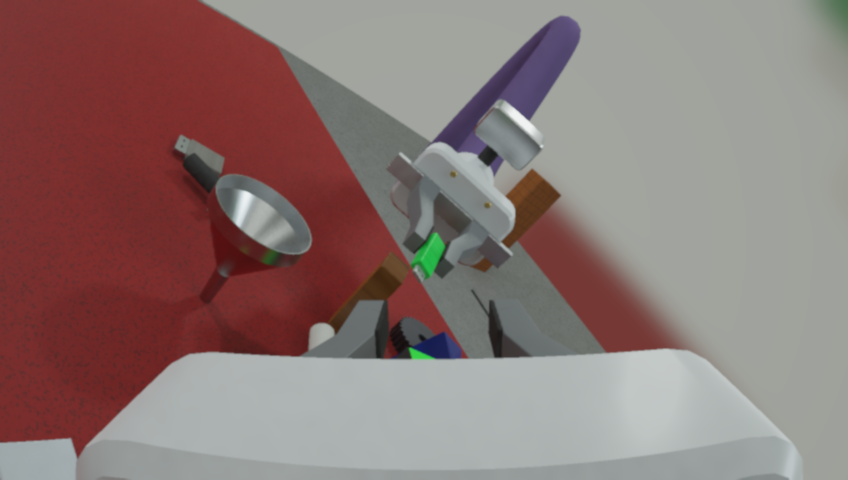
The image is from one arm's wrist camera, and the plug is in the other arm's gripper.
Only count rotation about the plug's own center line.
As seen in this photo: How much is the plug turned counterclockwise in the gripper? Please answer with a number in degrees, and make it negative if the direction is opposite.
-18
